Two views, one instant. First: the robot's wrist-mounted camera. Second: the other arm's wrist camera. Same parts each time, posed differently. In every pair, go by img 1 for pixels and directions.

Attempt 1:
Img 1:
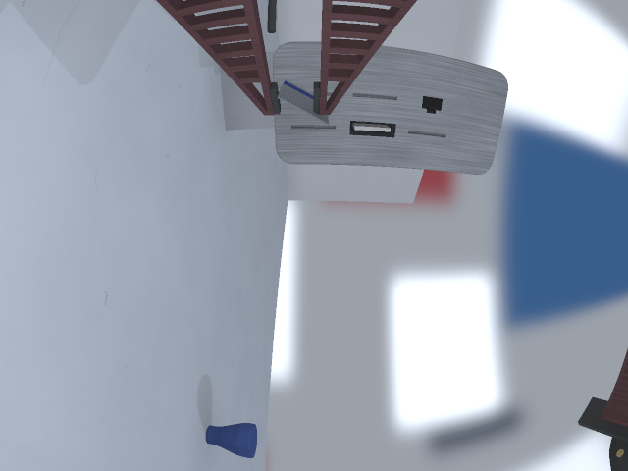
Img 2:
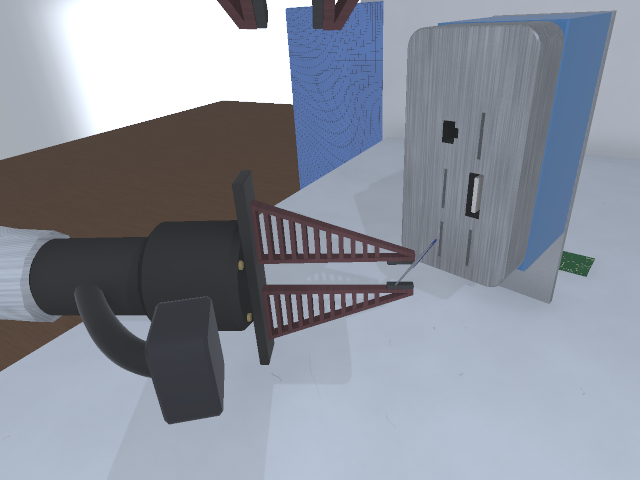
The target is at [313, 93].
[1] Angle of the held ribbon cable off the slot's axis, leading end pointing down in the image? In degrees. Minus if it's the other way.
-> -8.8
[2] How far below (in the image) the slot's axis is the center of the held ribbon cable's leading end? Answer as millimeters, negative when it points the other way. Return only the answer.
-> -2.4
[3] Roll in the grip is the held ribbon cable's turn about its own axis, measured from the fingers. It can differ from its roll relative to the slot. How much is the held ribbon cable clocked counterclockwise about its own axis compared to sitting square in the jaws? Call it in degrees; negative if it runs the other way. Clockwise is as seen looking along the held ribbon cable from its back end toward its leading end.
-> -30.7
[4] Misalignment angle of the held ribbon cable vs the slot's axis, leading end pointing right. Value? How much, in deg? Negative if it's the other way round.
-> -0.1
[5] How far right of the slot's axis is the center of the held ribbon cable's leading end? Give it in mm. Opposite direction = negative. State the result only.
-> -3.7
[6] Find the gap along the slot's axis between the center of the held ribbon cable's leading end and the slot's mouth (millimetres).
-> 8.7

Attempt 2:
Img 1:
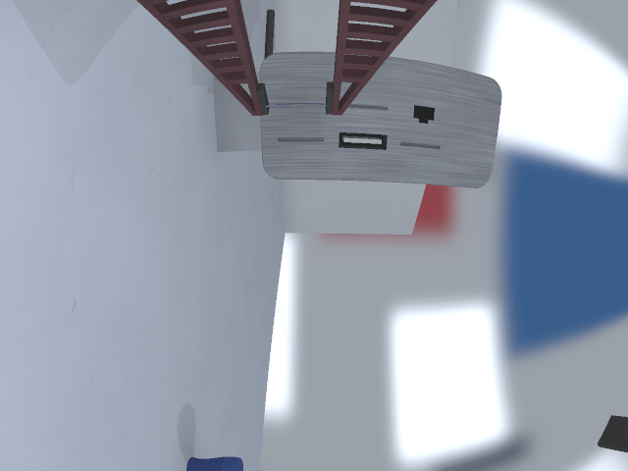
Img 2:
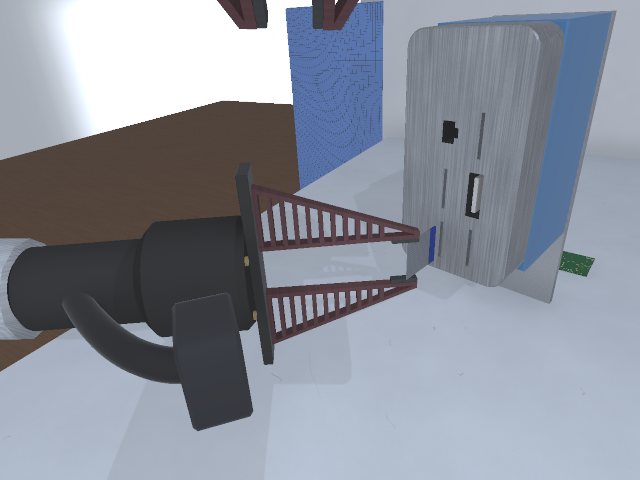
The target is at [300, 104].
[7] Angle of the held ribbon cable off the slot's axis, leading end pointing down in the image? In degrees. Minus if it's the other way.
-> -0.1
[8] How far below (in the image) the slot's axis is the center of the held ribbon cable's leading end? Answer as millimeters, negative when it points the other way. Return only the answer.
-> -0.2
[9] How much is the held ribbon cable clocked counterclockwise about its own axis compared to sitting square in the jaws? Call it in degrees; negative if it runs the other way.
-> 0.0
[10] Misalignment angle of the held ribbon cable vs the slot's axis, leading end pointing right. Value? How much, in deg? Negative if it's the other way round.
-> +0.1
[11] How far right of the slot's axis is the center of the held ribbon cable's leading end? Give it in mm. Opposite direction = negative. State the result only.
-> 0.0
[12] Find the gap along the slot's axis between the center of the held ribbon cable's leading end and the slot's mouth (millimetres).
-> 2.5

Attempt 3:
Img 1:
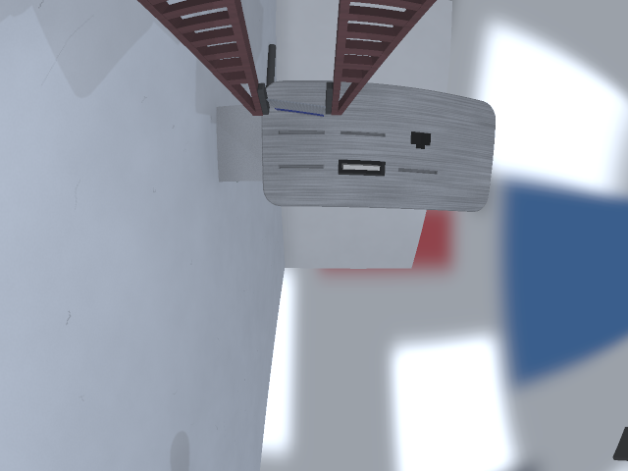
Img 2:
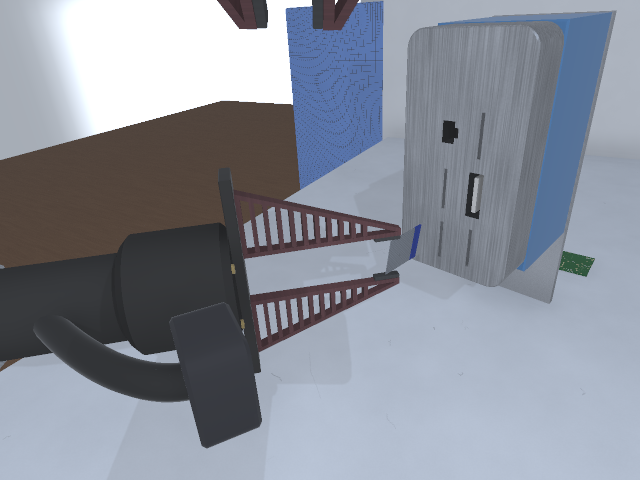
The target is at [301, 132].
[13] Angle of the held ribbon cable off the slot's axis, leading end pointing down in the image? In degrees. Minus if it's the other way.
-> +2.1
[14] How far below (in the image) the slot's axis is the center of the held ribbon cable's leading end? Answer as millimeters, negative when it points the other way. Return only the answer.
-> -9.8
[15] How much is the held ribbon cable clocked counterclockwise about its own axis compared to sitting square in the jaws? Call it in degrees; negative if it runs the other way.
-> -8.4
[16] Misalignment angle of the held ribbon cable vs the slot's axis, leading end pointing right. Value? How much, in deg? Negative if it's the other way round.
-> 0.0
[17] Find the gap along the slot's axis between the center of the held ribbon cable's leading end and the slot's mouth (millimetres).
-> 5.4

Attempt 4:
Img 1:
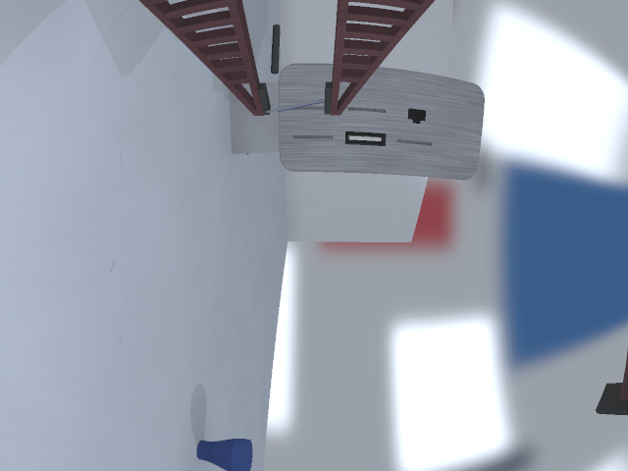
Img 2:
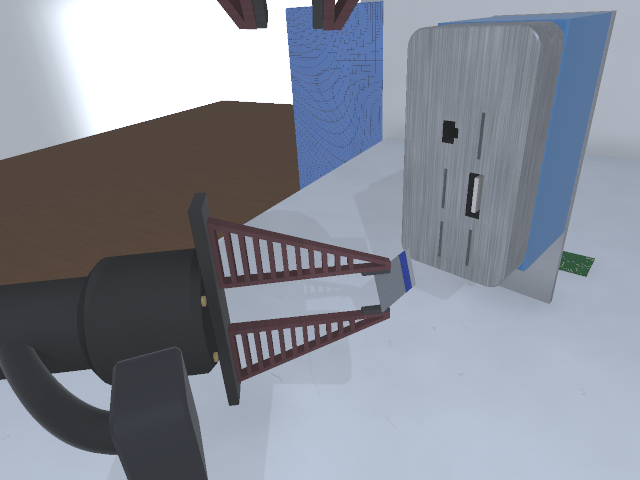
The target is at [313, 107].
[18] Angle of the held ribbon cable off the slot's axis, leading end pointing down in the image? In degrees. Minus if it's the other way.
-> -1.6
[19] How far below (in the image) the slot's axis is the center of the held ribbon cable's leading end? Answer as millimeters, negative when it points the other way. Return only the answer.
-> -0.2
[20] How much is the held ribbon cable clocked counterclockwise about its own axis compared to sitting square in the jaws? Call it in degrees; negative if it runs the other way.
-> +11.9
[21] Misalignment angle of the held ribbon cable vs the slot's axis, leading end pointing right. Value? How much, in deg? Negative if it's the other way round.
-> +2.3
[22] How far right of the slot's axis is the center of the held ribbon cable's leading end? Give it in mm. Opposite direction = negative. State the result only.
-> -5.2
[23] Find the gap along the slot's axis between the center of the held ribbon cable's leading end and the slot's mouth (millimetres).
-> 29.9
